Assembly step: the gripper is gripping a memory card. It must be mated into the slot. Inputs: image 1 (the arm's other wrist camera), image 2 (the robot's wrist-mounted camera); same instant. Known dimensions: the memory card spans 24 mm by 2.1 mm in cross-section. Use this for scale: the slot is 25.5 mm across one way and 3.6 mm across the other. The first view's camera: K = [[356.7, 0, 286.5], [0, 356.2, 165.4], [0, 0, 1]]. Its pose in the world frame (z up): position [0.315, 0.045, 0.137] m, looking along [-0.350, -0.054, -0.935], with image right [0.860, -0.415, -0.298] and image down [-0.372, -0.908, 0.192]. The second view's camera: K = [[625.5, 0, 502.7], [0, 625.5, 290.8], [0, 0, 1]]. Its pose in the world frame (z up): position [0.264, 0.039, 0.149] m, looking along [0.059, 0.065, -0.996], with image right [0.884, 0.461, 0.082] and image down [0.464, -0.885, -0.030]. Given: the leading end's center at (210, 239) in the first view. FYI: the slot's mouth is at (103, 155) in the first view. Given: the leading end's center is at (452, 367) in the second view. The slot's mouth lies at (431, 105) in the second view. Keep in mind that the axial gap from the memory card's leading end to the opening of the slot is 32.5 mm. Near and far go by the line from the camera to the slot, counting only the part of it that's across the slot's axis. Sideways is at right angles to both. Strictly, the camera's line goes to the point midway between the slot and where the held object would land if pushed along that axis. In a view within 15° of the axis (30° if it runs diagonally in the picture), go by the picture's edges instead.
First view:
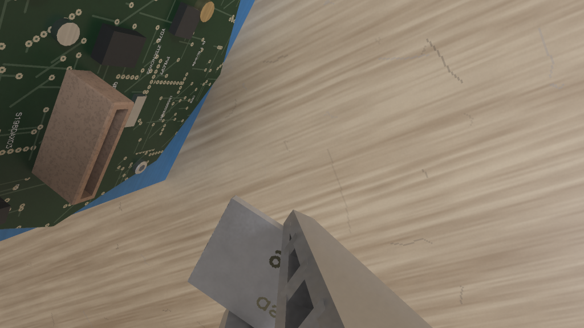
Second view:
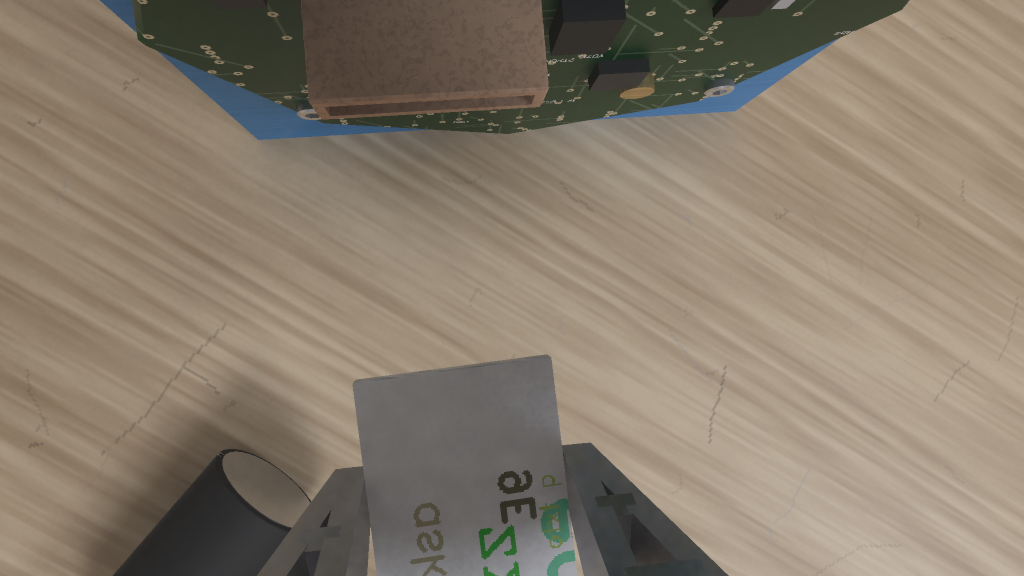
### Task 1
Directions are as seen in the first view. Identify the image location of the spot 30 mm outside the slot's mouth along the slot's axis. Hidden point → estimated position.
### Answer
(203, 231)

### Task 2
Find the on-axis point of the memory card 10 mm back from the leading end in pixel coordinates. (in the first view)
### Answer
(248, 265)

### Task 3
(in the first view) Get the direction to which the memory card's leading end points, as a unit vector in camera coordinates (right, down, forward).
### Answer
[-0.84, -0.53, 0.11]

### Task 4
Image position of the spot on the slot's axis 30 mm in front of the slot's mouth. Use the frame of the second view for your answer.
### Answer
(451, 347)

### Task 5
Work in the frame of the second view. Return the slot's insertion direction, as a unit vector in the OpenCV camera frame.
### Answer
[-0.08, -1.00, 0.02]

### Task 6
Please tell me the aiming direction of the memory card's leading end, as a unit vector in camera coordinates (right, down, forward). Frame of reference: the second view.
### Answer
[-0.12, -0.99, -0.03]

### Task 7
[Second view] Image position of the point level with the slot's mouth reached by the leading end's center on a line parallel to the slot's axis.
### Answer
(431, 103)

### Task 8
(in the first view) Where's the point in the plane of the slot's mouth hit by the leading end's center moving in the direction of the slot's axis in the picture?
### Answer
(101, 156)

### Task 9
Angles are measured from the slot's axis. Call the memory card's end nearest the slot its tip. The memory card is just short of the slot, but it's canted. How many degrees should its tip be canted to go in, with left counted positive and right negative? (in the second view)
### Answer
-2.3°

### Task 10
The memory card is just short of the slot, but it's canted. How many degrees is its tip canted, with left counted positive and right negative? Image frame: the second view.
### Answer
+2.3°

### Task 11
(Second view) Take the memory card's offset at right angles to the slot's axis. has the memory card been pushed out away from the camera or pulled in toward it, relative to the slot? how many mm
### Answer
pulled in toward the camera, 0.7 mm

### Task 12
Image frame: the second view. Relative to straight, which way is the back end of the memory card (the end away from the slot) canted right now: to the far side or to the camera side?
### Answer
Far side

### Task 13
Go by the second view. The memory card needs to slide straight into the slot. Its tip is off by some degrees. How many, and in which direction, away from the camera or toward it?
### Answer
2.7 degrees, toward the camera.

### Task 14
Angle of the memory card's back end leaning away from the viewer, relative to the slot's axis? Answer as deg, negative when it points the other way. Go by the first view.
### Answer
+0.8
